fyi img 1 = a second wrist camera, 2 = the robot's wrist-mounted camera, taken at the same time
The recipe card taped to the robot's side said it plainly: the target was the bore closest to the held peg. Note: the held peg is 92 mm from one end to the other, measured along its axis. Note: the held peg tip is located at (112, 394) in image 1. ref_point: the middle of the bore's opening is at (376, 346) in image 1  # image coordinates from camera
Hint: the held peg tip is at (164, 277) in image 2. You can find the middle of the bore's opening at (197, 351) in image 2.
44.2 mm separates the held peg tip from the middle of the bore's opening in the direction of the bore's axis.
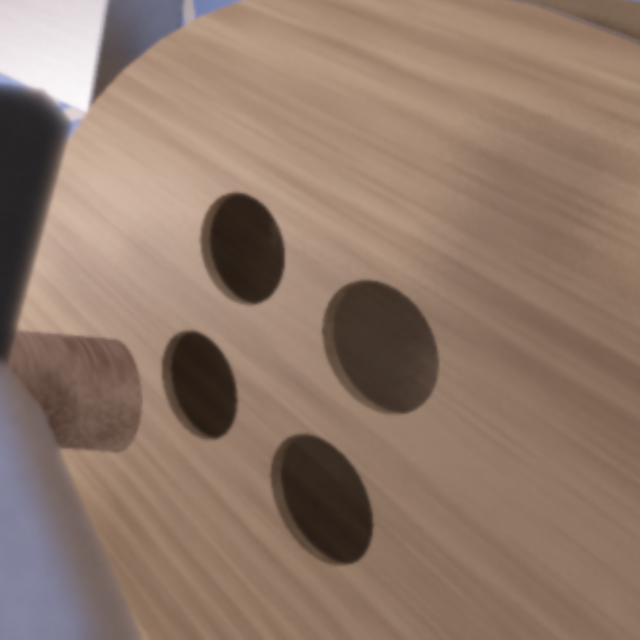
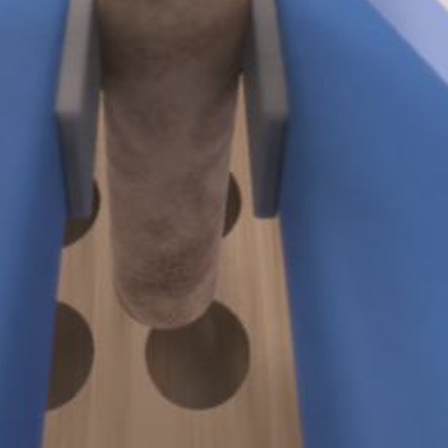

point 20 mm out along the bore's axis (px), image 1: (267, 356)
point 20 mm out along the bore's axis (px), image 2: (197, 323)
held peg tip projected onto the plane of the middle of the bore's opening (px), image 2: (172, 349)
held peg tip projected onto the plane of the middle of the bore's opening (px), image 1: (365, 370)

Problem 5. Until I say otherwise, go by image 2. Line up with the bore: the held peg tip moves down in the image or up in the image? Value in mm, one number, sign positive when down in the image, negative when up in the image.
+0.3

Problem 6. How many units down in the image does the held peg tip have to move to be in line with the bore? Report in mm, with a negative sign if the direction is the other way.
+0.3

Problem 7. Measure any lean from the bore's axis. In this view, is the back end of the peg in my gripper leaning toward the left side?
No

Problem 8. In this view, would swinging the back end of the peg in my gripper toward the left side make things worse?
No

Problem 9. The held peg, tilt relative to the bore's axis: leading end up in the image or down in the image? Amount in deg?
11° down

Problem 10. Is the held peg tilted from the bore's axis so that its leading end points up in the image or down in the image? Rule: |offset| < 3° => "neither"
down
